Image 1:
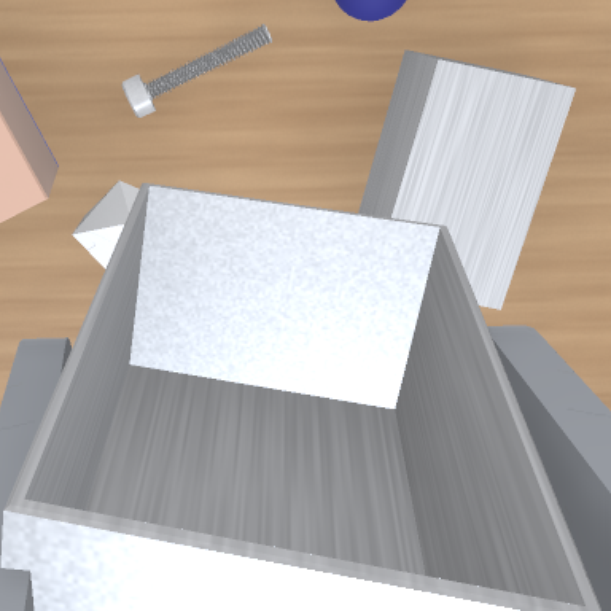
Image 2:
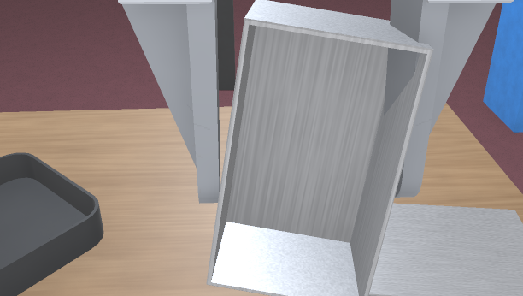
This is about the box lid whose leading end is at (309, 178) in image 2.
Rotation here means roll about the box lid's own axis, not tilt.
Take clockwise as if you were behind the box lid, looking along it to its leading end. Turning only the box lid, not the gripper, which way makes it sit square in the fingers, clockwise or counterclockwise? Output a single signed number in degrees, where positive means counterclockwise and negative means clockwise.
-9

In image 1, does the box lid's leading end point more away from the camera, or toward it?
toward
